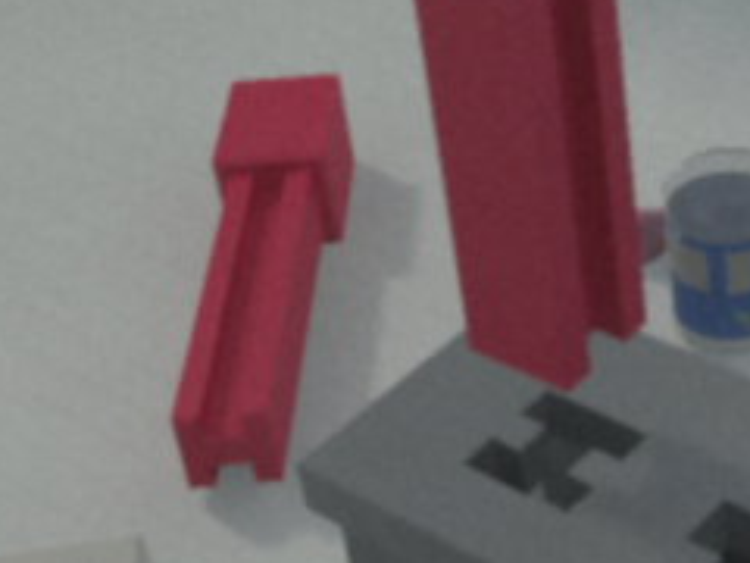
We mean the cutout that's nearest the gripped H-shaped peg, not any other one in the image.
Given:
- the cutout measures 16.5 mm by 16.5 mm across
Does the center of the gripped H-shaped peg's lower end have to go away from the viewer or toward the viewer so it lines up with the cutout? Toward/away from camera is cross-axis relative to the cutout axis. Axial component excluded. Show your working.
Bottom at (559, 341), cutout at (556, 448)
Gap along the axis ≈ 15.4 mm
Pushed straight in, it lands at (570, 435)
Its miss has a component of 10.5 px away from the viewer
Scale that way ≈ 5.35 px/mm
Offset = 10.5 / 5.35 = 2.0 mm
Answer: toward
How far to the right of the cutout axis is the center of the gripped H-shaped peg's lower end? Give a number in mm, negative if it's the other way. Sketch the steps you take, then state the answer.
Bottom at (559, 341), cutout at (556, 448)
Gap along the axis ≈ 15.4 mm
Pushed straight in, it lands at (570, 435)
Its miss has a component of 15.9 px to the right
Scale that way ≈ 7.99 px/mm
Offset = 15.9 / 7.99 = 2.0 mm
Answer: 2.0
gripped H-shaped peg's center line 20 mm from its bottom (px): (542, 207)
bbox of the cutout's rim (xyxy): [472, 390, 640, 511]
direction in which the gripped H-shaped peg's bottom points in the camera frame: [0.05, 0.84, 0.54]
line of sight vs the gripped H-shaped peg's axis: 52 deg
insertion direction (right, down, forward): [0.04, 0.84, 0.54]
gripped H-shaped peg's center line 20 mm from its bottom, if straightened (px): (543, 207)
